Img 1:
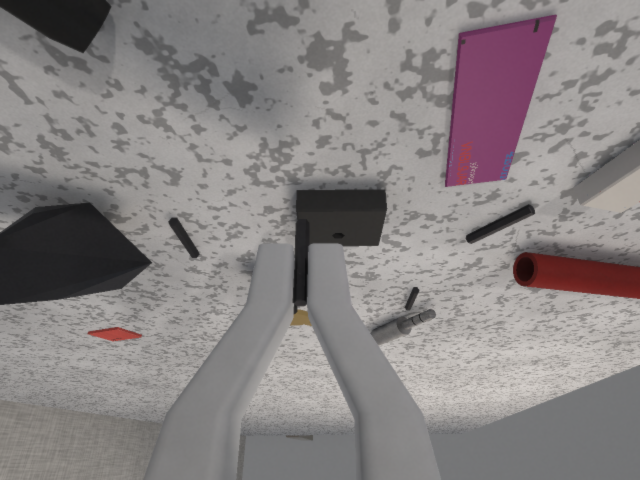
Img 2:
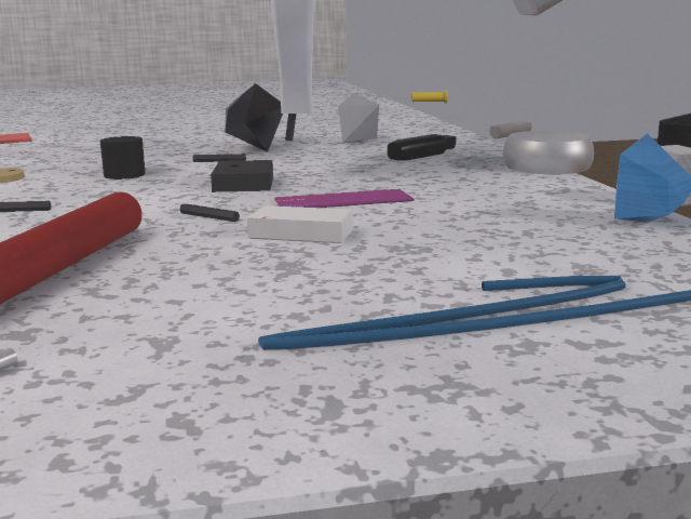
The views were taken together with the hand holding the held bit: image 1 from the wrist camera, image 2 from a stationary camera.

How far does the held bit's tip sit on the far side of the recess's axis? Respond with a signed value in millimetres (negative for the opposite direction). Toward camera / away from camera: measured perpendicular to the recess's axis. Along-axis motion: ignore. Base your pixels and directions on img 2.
10.6
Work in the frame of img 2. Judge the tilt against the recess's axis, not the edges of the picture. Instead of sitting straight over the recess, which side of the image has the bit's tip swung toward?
Left
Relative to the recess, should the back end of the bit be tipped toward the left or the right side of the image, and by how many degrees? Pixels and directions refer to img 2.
Toward the left side, 9 degrees
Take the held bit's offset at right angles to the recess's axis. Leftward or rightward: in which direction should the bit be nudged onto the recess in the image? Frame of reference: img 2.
Leftward
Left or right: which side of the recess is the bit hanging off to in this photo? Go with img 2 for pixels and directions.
right
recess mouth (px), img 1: [338, 235]
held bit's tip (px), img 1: [302, 222]
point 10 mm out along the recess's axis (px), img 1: [338, 258]
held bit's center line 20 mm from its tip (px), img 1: [301, 273]
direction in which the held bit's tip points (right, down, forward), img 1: [-0.02, -0.77, 0.63]
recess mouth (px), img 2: [234, 165]
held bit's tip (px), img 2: [288, 140]
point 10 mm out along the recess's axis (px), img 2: [233, 145]
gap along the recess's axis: 10.3 mm
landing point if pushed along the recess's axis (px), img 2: [289, 160]
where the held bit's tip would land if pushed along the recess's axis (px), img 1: [303, 196]
